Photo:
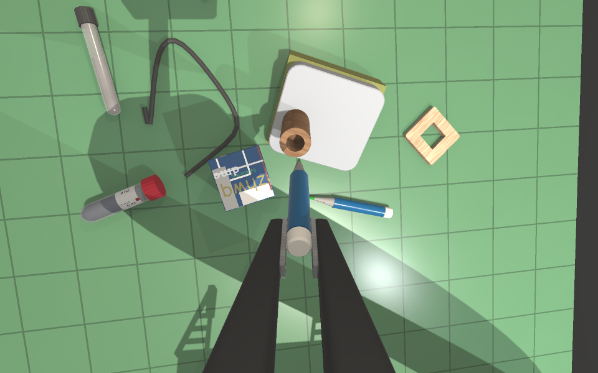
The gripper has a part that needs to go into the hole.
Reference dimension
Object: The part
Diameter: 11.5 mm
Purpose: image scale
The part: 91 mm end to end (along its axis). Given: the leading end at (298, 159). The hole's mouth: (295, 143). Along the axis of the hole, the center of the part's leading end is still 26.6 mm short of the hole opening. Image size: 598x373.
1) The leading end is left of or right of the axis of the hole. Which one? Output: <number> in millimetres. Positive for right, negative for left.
2.8

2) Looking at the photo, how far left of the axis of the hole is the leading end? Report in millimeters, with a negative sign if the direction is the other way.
-2.8

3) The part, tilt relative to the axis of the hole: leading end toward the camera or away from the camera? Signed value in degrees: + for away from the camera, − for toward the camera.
0

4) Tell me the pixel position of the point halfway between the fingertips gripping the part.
(299, 224)

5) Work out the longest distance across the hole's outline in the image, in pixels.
18 px

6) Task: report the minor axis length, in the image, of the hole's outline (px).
17 px

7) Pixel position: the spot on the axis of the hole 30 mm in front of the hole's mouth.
(294, 160)

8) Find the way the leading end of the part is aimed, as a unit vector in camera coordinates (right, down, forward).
[0.00, -0.51, 0.86]

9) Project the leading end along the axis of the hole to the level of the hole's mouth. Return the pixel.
(298, 144)

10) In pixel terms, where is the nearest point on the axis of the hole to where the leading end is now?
(294, 157)

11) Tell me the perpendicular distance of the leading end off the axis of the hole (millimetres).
2.9 mm
